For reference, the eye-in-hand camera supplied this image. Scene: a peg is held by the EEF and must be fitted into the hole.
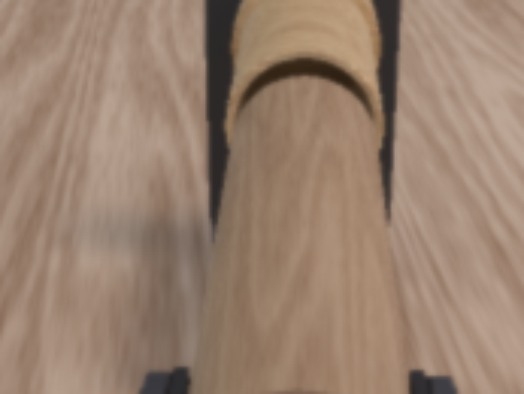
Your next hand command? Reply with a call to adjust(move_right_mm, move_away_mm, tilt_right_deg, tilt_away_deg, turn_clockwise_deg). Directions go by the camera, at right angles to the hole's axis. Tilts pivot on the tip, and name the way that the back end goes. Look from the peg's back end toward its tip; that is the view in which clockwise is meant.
adjust(0.0, 0.0, 0, 0, 0)
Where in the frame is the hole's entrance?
(304, 128)
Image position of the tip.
(304, 148)
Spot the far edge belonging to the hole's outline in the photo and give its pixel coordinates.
(303, 196)
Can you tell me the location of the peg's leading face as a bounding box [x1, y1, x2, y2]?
[232, 76, 376, 216]
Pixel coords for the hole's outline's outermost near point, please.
(305, 57)
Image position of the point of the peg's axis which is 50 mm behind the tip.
(302, 255)
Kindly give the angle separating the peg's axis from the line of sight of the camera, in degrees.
18°
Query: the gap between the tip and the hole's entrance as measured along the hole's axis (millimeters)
11.7 mm
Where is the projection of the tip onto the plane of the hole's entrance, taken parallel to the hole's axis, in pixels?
(304, 128)
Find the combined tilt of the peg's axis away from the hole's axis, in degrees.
0°
